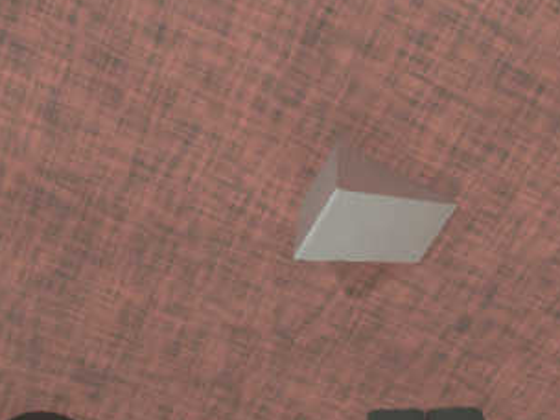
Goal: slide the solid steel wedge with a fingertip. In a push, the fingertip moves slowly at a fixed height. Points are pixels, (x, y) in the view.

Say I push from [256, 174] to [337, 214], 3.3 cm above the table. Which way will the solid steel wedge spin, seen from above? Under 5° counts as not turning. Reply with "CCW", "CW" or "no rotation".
no rotation

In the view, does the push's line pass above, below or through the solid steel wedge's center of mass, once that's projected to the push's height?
Through it

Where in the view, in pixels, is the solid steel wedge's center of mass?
[362, 210]

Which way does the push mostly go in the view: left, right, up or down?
right
